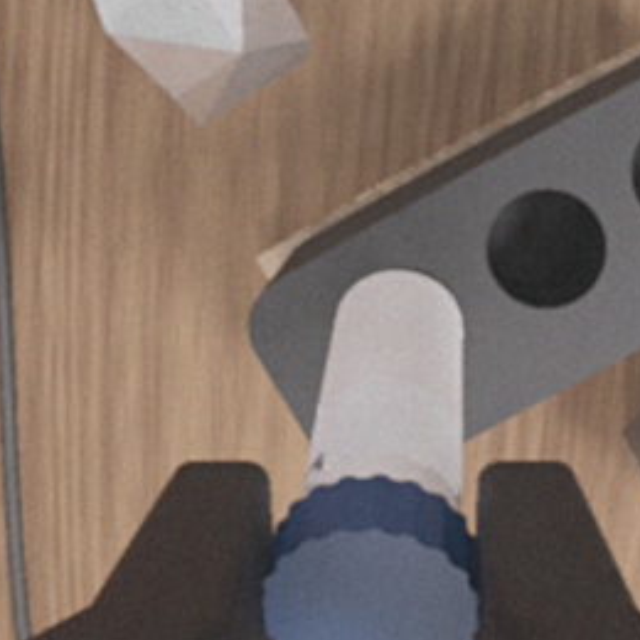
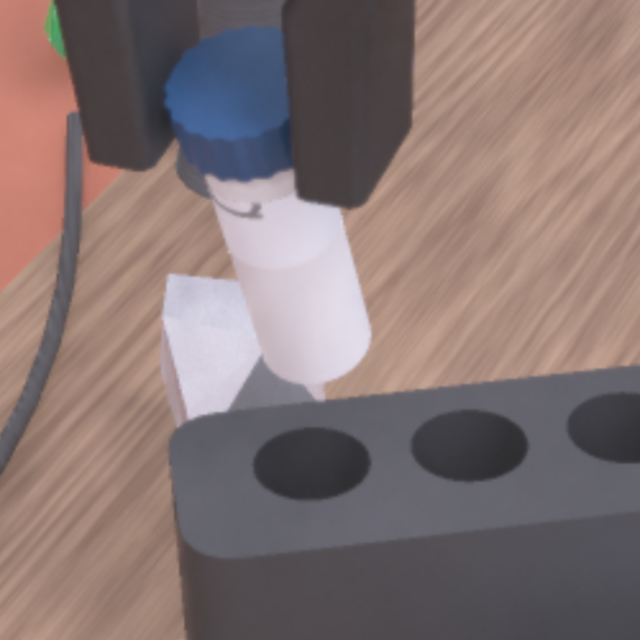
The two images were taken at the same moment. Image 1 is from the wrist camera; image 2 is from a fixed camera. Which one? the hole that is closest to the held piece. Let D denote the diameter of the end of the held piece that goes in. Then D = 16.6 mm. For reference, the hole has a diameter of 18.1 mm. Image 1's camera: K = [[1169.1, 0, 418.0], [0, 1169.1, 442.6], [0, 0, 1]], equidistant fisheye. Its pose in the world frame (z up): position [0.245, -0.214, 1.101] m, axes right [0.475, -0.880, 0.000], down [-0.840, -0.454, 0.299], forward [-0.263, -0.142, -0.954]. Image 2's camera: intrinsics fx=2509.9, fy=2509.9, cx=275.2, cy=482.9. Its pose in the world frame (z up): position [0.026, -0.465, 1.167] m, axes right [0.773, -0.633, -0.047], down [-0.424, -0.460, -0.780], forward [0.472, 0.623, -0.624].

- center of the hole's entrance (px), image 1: [402, 328]
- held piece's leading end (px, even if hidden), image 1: [399, 323]
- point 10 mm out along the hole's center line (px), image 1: [402, 342]
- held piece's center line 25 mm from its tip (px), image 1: [388, 429]
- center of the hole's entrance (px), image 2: [311, 463]
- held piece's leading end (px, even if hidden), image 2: [317, 343]
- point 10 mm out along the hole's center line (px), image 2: [309, 411]
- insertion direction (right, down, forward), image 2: [0.05, 0.78, 0.62]
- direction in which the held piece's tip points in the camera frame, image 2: [0.19, 0.57, 0.80]
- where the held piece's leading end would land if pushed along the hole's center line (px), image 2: [321, 445]
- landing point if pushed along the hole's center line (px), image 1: [401, 297]

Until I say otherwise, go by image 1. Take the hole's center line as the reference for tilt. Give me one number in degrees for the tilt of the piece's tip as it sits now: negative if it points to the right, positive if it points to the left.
-2.1°

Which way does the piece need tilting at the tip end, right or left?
Left

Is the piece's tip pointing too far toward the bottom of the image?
No

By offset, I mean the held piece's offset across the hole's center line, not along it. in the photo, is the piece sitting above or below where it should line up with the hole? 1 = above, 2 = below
1

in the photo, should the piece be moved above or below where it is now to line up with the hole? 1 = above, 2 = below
2

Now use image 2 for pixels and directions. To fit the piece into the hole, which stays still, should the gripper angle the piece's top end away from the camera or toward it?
Angle the top end 15.3 degrees away from the camera.

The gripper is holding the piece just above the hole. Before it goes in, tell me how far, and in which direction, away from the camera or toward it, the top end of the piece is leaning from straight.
15.3 degrees, toward the camera

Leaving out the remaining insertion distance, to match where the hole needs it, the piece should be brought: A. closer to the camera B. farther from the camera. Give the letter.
A

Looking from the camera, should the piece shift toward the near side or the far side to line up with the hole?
Near side
